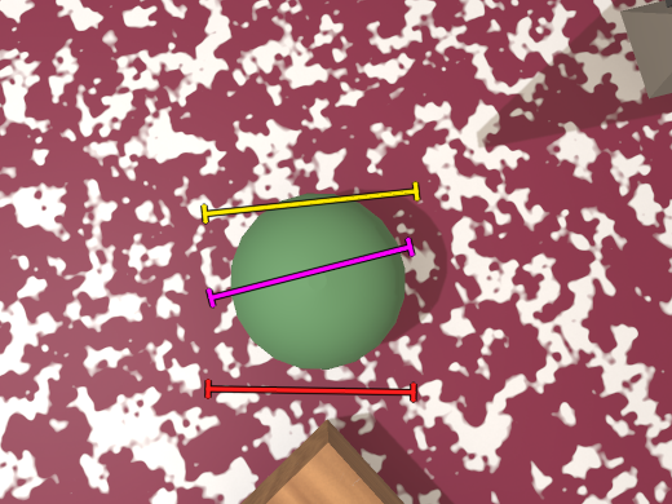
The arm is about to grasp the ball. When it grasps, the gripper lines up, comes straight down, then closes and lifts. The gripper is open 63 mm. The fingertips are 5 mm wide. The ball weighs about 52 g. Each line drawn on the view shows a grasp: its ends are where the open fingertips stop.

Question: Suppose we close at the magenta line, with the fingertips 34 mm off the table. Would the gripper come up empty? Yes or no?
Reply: No
